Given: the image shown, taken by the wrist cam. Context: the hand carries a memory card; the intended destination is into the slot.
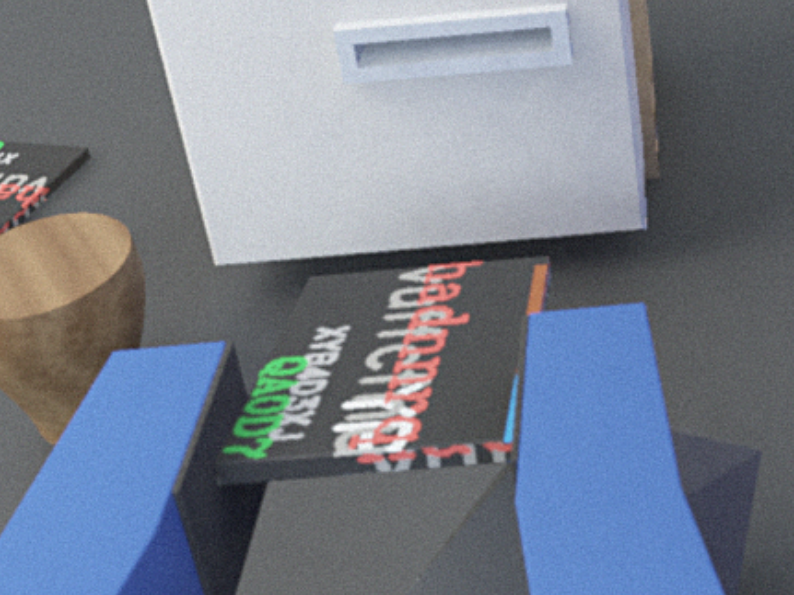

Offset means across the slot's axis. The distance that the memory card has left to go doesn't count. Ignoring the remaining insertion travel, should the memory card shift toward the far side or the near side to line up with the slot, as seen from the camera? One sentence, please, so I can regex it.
It should shift toward the near side.

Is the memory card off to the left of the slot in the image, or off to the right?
It's off to the right.

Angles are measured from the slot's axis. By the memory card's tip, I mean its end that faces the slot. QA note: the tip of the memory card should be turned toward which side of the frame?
Left

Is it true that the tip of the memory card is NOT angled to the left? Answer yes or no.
yes

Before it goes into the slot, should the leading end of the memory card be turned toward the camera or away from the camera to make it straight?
toward

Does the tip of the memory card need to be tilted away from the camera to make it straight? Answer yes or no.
no

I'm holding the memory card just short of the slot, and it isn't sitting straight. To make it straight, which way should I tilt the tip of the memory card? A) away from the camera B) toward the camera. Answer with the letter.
B
